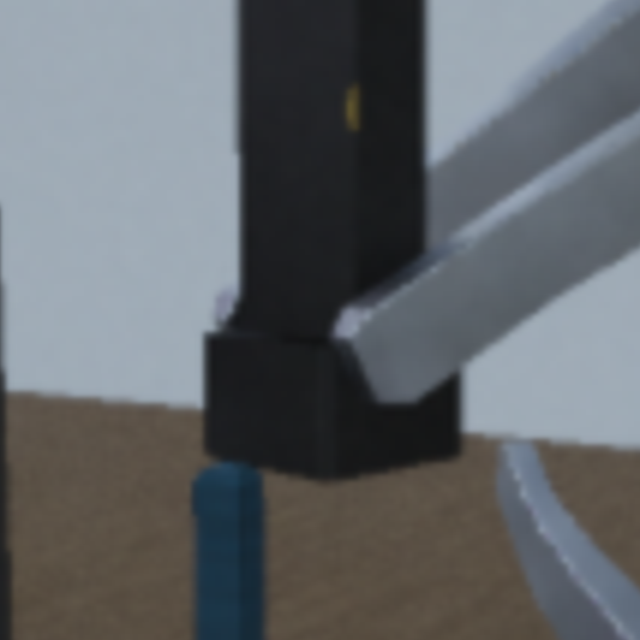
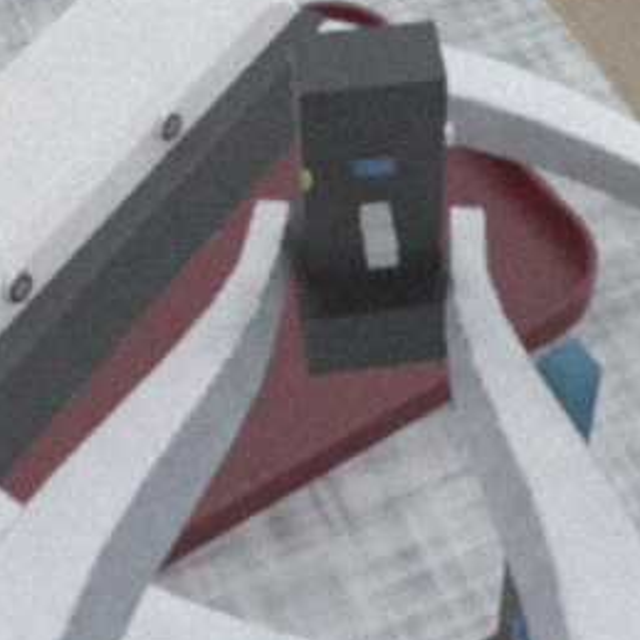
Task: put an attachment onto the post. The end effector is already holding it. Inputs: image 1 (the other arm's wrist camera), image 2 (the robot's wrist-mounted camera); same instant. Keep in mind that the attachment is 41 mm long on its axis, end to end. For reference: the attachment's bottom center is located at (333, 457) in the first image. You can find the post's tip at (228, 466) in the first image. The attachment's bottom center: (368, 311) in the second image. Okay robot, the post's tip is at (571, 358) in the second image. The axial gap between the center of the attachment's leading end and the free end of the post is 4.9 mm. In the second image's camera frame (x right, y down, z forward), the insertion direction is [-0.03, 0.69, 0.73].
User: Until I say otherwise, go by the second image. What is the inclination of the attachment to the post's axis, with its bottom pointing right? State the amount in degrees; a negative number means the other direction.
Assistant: 0
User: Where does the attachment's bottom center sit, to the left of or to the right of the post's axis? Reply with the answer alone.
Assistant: left
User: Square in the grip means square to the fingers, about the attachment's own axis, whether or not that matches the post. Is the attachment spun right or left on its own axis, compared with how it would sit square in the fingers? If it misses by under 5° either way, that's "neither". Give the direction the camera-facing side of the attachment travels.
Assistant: right
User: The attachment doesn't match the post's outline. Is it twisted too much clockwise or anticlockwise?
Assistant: clockwise
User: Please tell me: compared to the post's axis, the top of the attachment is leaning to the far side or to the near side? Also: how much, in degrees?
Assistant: 0°
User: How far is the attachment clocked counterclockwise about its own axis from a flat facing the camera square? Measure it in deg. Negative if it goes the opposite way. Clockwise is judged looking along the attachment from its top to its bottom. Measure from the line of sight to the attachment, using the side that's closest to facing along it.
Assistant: +8
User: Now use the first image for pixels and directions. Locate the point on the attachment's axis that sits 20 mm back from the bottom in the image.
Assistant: (331, 223)
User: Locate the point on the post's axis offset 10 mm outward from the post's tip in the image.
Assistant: (226, 369)
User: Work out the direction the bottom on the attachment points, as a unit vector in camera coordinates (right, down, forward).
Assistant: [0.01, 0.99, 0.11]
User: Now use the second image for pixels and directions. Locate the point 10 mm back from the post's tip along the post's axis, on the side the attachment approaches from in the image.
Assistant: (579, 307)
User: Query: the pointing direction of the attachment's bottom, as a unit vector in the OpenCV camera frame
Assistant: [-0.03, 0.69, 0.73]
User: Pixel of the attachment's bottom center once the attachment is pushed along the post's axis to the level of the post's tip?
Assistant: (369, 336)
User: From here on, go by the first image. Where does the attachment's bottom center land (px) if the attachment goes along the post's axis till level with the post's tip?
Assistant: (333, 514)
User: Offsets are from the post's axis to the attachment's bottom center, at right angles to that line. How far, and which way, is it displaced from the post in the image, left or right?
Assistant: 9.7 mm right
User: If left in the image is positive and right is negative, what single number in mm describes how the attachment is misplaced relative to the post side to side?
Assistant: -9.7 mm
